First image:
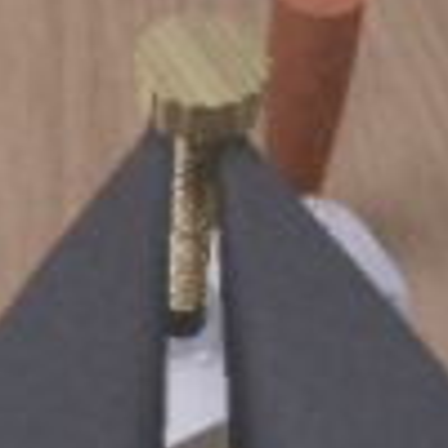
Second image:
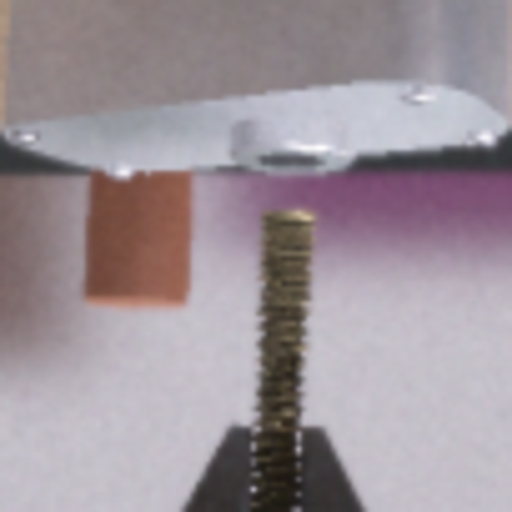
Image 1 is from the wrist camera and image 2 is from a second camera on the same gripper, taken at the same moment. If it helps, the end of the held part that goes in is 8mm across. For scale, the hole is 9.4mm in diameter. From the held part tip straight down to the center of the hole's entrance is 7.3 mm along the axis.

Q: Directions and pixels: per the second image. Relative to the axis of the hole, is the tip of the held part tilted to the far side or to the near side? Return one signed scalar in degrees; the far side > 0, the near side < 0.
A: -2
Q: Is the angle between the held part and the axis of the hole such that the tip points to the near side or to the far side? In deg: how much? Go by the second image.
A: near side, 2°
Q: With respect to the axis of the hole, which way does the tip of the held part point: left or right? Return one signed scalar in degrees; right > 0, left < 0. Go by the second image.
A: 1
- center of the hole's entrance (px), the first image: x=182, y=315
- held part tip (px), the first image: x=183, y=291
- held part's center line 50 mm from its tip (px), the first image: x=200, y=84
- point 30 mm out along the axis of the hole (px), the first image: x=186, y=209
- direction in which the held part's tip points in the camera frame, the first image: [-0.05, 0.78, 0.62]
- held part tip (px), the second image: x=288, y=213
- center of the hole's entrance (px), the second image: x=290, y=161
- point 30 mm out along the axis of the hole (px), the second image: x=285, y=382
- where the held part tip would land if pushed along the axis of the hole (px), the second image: x=290, y=161
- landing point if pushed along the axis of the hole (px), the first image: x=182, y=315
